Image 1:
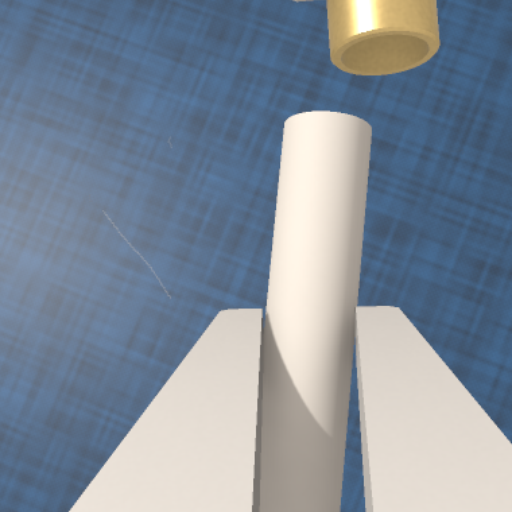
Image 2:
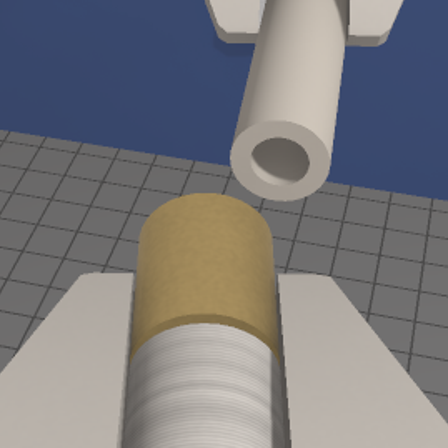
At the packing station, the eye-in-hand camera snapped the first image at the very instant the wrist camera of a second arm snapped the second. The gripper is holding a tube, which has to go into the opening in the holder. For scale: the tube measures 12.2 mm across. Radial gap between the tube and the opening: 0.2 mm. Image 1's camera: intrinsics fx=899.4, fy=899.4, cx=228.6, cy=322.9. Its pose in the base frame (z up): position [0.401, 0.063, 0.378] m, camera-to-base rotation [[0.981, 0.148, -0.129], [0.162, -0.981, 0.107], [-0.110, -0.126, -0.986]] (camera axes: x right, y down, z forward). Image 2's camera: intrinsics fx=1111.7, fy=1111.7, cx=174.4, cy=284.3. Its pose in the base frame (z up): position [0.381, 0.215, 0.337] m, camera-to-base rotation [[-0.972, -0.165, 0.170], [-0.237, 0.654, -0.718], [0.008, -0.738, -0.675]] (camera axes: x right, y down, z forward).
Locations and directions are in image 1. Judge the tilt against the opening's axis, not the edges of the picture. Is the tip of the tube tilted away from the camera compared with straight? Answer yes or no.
yes
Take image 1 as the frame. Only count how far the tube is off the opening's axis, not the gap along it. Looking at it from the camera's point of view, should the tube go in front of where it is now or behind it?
behind
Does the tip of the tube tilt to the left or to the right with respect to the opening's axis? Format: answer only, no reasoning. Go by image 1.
right
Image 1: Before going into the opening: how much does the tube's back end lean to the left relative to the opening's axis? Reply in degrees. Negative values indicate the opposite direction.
8.5
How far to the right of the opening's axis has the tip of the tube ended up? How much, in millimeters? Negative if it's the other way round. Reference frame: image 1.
-8.7
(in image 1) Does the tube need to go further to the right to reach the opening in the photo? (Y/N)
Y
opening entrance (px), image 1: (384, 54)
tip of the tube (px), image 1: (327, 127)
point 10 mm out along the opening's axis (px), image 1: (389, 120)
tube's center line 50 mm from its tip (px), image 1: (294, 489)
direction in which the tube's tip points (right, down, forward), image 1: [0.10, -0.99, 0.14]
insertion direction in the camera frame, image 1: [-0.05, -0.99, 0.14]
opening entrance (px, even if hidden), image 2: (205, 243)
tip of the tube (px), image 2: (279, 161)
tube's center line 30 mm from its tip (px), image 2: (302, 33)
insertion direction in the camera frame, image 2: [-0.03, 0.68, -0.73]
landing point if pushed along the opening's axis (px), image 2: (284, 222)
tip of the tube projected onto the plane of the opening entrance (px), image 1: (322, 49)
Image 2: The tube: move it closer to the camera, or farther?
Farther
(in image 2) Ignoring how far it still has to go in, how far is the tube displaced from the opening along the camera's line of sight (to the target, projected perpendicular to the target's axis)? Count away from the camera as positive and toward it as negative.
-2.8 mm
